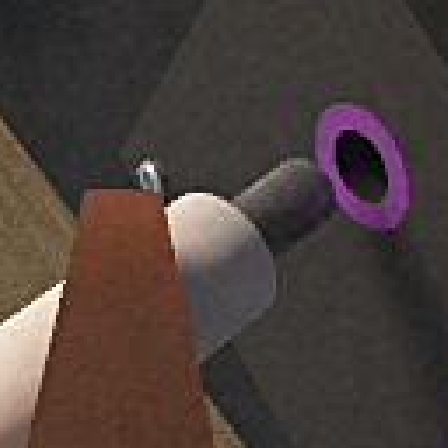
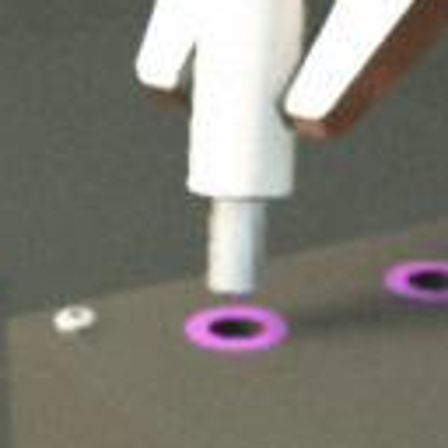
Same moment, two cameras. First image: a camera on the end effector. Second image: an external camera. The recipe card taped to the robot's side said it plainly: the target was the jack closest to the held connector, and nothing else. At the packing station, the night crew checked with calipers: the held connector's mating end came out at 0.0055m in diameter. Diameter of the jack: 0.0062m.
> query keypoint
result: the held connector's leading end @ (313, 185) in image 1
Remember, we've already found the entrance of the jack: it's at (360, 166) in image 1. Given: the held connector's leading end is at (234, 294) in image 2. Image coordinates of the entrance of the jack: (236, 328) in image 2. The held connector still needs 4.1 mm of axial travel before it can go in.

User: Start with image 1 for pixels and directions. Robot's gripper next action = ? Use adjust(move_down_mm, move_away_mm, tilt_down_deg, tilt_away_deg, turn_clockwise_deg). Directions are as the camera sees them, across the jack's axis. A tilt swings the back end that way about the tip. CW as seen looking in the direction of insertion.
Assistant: adjust(0.4, -0.5, -8, 11, 0)
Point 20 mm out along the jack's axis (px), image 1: (147, 275)
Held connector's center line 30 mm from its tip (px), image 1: (33, 397)
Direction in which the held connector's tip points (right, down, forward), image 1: [0.71, -0.53, 0.46]
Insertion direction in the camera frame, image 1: [0.85, -0.44, 0.29]
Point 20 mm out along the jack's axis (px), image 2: (236, 147)
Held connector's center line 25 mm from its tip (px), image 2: (249, 51)
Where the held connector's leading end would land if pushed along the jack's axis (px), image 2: (234, 330)
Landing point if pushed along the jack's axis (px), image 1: (355, 164)
